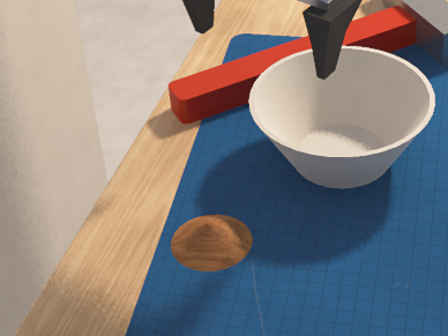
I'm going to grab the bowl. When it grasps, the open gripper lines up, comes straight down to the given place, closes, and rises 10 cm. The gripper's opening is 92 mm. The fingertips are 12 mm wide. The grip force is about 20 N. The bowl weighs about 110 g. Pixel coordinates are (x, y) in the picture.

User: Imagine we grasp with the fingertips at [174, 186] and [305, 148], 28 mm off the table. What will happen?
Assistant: It swings in the fingers, since they grip too far from its center of mass.
